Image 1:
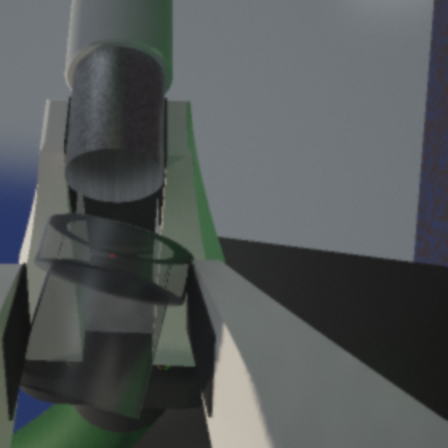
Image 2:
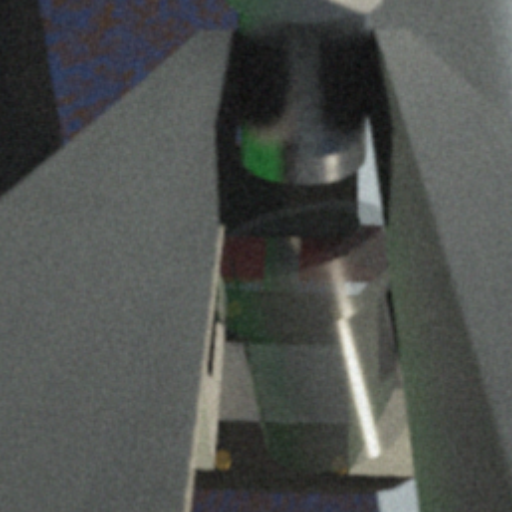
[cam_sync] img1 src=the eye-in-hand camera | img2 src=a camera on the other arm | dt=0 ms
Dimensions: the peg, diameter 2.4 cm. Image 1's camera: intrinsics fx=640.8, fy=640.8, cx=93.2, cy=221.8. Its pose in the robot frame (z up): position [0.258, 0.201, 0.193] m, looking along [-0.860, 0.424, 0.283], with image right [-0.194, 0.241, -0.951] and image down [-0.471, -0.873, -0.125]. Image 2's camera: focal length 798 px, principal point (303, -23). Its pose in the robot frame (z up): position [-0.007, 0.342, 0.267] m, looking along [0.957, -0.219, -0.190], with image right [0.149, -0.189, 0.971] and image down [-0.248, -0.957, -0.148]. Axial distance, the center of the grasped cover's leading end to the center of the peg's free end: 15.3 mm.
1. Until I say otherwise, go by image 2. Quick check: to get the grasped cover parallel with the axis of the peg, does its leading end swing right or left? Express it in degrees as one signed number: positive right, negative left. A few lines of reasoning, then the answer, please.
Leading end at (293, 234)
30 mm back along its center line: (329, 385)
If it were straight, that would be at (294, 367)
The difference has a component of 34.7 px right
At about 5.1 px/mm, that's 34.7 / 5.1 = 6.8 mm
Its rear end leans asin(6.8 / 30) = 13° that way, so its leading end points left
Answer: 13
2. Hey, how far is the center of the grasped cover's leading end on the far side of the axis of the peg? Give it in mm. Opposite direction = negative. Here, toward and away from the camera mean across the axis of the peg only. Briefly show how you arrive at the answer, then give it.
Leading end at (293, 234), peg at (303, 153)
Gap along the axis ≈ 15.3 mm
Pushed straight on, it lands at (293, 161)
Its miss has a component of 8.7 px to the near side
Scale that way ≈ 2.49 px/mm
Offset = 8.7 / 2.49 = 3.5 mm
Answer: -3.5
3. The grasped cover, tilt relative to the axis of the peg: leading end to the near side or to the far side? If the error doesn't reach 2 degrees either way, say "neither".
far side
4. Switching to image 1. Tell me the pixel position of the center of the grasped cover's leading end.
(119, 240)
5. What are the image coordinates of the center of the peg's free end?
(114, 177)
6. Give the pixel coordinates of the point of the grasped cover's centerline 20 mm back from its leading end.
(96, 324)
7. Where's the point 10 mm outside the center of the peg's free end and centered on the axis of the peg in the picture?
(112, 213)
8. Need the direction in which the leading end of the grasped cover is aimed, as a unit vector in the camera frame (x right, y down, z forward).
[0.27, -0.93, 0.24]
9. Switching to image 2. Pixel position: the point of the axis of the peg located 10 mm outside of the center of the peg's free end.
(303, 200)
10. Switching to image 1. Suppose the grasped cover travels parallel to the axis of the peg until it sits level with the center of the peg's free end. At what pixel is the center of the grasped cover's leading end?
(122, 184)
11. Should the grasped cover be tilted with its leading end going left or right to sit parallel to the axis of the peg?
left
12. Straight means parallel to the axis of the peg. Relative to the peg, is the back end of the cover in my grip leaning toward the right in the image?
No
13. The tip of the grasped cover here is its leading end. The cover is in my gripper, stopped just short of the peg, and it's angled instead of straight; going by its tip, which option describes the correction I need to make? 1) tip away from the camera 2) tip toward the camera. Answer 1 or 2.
1
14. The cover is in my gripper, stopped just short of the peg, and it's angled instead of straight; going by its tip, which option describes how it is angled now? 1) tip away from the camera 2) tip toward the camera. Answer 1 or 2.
2
